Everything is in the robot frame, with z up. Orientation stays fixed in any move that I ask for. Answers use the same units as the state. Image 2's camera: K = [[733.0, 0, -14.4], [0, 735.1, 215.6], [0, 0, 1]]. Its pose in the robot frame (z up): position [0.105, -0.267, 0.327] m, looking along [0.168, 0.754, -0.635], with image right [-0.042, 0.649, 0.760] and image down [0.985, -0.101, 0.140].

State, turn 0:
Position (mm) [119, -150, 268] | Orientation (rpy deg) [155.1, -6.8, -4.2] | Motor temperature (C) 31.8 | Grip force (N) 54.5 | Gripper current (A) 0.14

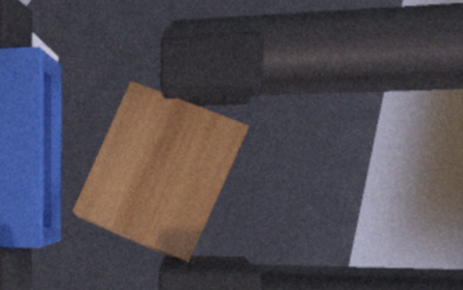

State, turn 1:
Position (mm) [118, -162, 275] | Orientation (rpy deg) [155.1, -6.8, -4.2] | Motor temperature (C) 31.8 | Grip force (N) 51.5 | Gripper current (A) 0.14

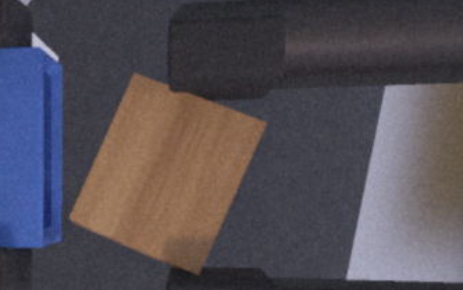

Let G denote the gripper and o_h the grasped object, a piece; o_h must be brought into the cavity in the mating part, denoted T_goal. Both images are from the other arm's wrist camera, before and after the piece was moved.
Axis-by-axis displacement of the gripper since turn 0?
[-1, -12, 7]

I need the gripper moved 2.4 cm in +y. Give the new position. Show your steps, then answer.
Now at [118, -162, 275]
Move by [0, 24, 0]
x: 118 + 0 = 118
y: -162 + 24 = -138
z: 275 + 0 = 275
Final answer: [118, -138, 275]
